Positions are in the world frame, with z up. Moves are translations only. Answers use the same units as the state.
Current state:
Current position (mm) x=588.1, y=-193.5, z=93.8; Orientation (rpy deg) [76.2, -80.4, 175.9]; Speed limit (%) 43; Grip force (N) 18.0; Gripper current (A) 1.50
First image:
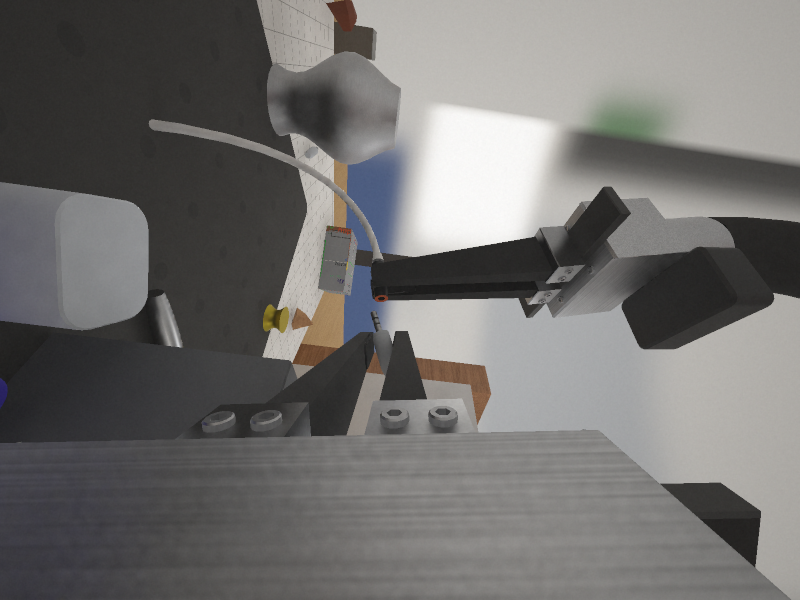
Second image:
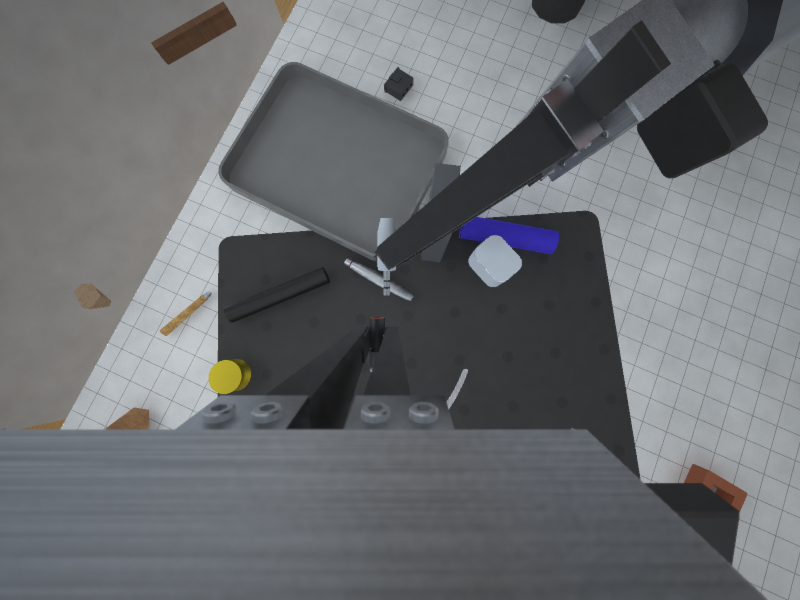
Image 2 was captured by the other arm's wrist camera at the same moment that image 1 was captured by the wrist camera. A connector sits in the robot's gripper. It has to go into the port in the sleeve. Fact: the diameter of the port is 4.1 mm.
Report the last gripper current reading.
1.50 A
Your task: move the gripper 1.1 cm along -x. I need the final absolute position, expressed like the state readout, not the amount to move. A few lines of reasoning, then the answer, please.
Now at x=588.1, y=-193.5, z=93.8
Move by x=-11.0, y=0.0, z=0.0
x: 588.1 - 11.0 = 577.1
y: -193.5 + 0.0 = -193.5
z: 93.8 + 0.0 = 93.8
Answer: x=577.1, y=-193.5, z=93.8
